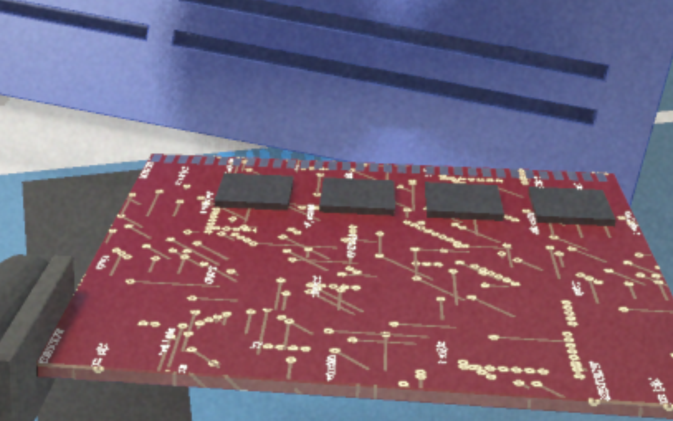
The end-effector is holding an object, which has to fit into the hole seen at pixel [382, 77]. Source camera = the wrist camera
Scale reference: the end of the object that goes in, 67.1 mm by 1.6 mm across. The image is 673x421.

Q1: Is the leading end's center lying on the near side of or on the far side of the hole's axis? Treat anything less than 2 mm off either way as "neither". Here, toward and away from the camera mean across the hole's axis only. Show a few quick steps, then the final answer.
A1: Leading end at (377, 167), hole at (382, 77)
Gap along the axis ≈ 19.2 mm
Pushed straight in, it lands at (373, 127)
Its miss has a component of 48.5 px to the far side
Scale that way ≈ 5.97 px/mm
Offset = 48.5 / 5.97 = 8.1 mm
Answer: Far side

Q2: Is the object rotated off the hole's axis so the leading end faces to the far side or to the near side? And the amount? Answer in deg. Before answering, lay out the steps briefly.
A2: Leading end at (377, 167)
50 mm back along its center line: (371, 320)
If it were straight, that would be at (389, 322)
The difference has a component of 3.6 px to the near side
At about 8.3 px/mm, that's 3.6 / 8.3 = 0.4 mm
Its tail end leans asin(0.4 / 50) = 0° that way
Answer: 0°

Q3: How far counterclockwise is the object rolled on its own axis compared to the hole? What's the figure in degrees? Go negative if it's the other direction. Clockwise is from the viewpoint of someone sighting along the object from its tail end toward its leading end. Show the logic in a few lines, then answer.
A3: Across its leading end, its midline runs from (160, 158) to (603, 177)
Matched to the hole, that would run from (162, 123) to (597, 213)
So it's rolled about 10° counterclockwise
Answer: +10

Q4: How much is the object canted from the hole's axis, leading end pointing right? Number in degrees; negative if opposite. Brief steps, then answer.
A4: Leading end at (377, 167)
50 mm back along its center line: (371, 320)
If it were straight, that would be at (389, 322)
The difference has a component of 17.1 px left
At about 9.17 px/mm, that's 17.1 / 9.17 = 1.9 mm
Its tail end leans asin(1.9 / 50) = 2° that way, so its leading end points right
Answer: +2

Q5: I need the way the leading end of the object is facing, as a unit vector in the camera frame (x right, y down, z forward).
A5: [0.14, -0.27, 0.95]

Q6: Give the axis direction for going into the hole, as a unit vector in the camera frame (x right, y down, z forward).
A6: [0.10, -0.27, 0.96]

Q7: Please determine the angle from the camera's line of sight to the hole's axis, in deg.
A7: 16

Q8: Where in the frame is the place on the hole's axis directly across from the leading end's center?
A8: (386, 114)
